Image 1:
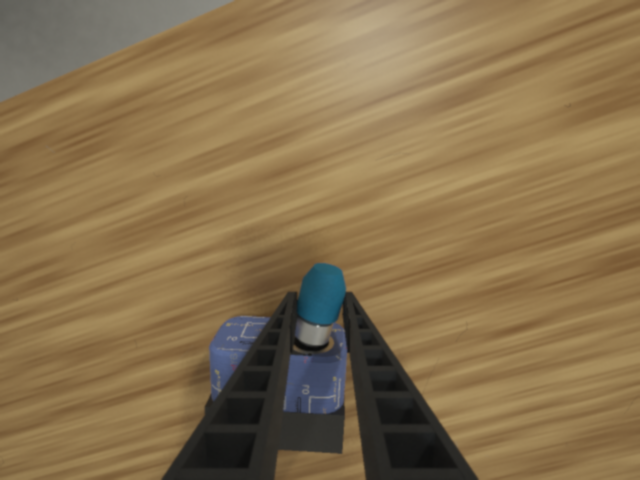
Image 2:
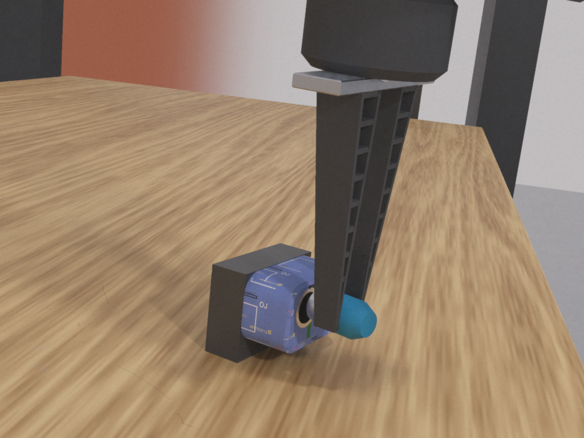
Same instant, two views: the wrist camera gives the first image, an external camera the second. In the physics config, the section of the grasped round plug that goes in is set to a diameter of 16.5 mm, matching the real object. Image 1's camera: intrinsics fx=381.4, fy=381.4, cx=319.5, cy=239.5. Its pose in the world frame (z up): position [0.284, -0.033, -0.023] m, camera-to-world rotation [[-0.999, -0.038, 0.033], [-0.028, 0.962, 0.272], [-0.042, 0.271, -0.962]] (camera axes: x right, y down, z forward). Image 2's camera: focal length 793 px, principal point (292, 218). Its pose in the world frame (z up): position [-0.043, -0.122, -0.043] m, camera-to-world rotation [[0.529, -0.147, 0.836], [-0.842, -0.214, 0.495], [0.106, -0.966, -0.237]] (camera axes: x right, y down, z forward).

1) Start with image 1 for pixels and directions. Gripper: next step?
Tilt the grasped round plug's back end 11 degrees to the left, pivoting on its tip. Shift the grasped round plug 3.4 mm away from the viewer. Then push it straight in.
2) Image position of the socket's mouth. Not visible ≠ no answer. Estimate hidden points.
(311, 341)
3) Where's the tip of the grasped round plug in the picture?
(310, 339)
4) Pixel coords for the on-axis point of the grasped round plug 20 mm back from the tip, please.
(320, 300)
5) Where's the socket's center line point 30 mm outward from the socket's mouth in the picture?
(313, 282)
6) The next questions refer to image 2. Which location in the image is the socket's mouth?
(307, 307)
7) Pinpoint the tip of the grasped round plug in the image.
(314, 303)
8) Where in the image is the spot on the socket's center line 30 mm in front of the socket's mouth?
(359, 324)
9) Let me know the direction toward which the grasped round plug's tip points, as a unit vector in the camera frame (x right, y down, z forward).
[-0.72, -0.23, 0.65]
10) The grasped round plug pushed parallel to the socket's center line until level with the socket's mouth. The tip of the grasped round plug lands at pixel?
(308, 301)
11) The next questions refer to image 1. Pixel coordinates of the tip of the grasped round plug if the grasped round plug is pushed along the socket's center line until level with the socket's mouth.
(310, 345)
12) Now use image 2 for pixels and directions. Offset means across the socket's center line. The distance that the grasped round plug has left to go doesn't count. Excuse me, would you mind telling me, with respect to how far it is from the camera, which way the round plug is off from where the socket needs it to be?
Too near the camera
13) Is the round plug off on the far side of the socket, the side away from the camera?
No
